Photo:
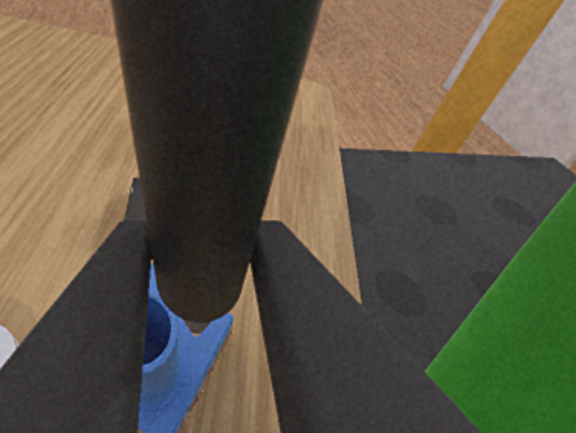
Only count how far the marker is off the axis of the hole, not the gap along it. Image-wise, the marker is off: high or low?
Low
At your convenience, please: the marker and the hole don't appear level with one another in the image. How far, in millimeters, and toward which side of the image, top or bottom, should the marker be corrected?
Toward the top, 1 mm
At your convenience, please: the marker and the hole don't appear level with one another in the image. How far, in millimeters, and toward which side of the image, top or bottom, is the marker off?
Toward the bottom, 1 mm
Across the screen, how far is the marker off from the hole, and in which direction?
15 mm to the right
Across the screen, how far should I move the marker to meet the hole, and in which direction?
15 mm to the left
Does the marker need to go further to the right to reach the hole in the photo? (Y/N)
N
